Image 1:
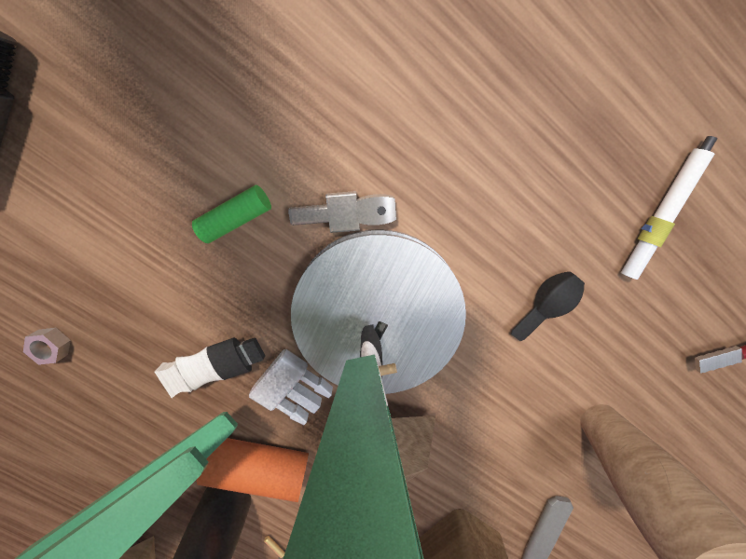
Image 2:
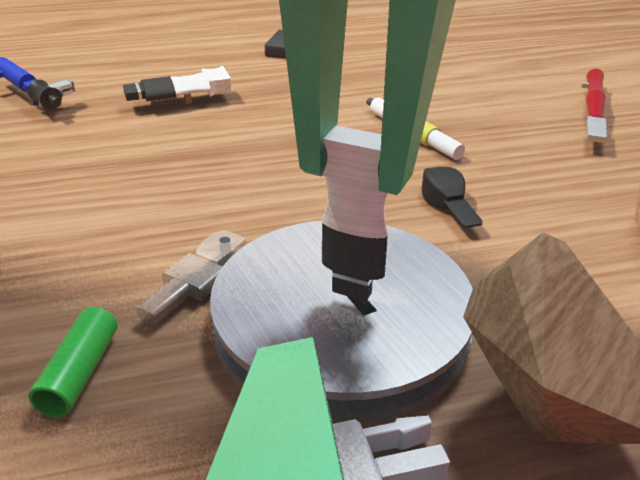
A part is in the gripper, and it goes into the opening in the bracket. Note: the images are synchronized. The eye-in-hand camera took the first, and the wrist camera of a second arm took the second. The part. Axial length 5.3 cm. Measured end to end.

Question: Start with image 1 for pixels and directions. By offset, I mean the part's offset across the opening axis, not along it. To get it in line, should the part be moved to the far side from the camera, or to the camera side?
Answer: To the far side from the camera, 1 mm.
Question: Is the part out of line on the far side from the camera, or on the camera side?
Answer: On the camera side, 1 mm.
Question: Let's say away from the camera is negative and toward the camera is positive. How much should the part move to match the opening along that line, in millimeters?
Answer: -1 mm
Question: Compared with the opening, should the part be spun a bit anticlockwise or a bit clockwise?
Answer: clockwise
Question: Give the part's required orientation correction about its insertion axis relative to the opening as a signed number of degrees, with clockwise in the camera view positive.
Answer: 38°
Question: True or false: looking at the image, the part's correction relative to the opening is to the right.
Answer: True
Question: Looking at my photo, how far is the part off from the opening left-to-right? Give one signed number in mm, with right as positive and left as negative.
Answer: -3 mm
